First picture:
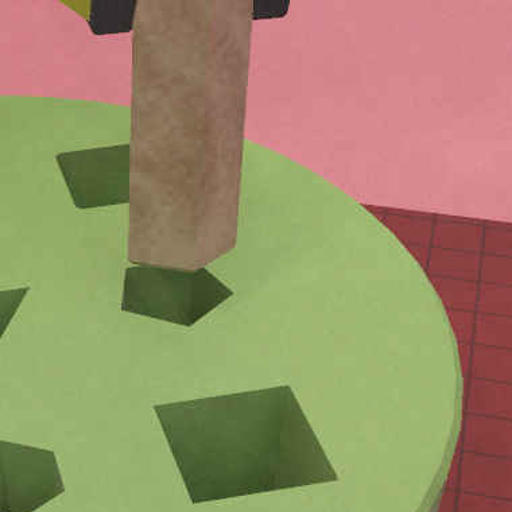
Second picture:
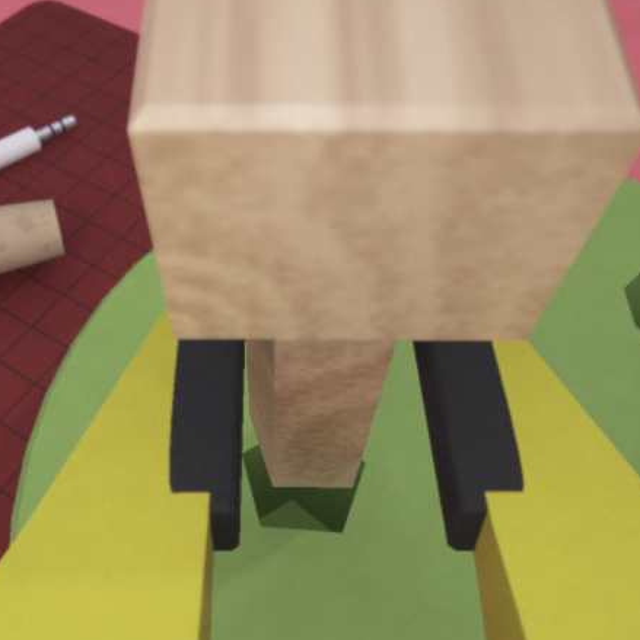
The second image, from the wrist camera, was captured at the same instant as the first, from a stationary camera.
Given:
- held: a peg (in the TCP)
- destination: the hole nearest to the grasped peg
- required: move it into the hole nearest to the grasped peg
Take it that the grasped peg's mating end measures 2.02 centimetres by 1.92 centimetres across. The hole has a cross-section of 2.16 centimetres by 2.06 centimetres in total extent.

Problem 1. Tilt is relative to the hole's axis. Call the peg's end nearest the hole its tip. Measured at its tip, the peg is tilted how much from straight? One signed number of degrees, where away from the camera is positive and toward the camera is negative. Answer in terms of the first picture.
-10°
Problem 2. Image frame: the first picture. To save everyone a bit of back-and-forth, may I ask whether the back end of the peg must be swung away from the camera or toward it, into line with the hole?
Toward
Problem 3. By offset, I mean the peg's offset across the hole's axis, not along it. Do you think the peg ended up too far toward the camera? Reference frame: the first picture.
Yes
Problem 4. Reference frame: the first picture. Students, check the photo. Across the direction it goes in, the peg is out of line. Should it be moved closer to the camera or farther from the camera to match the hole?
Farther
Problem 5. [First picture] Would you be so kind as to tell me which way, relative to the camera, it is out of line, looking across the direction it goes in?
Toward the camera
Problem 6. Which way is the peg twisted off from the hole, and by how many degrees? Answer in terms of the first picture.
Counterclockwise, 3°
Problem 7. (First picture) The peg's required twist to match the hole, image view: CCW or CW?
CW
